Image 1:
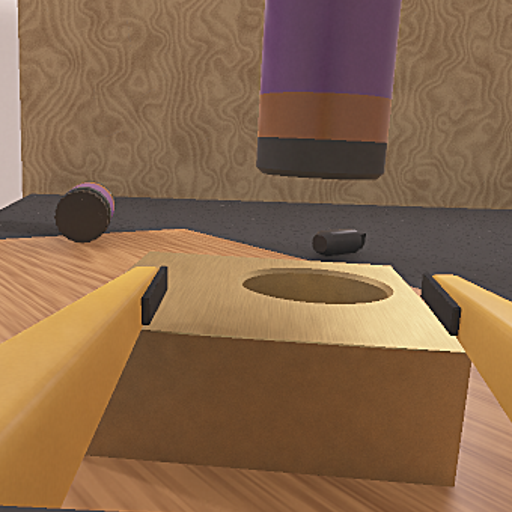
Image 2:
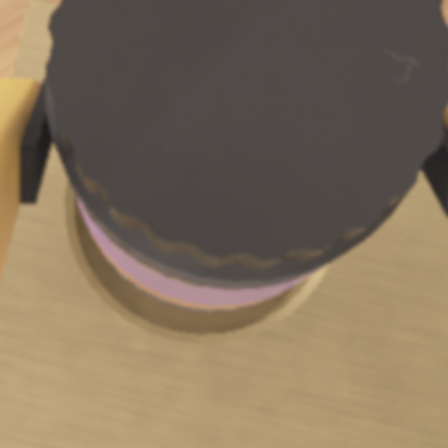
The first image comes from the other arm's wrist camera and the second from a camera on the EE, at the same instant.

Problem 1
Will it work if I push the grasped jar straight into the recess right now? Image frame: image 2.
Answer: Yes. It's lined up and straight, so guide it straight in.
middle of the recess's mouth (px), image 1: [314, 283]
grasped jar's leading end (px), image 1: [318, 175]
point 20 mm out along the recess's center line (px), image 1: [318, 226]
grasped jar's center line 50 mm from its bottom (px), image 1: [331, 15]
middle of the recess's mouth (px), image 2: [201, 203]
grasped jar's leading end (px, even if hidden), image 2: [209, 184]
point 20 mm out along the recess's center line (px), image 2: [206, 189]
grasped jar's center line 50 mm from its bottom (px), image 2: [226, 129]
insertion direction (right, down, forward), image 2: [0.05, 0.22, 0.98]
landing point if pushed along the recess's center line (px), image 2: [201, 210]
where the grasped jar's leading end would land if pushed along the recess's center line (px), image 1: [310, 283]
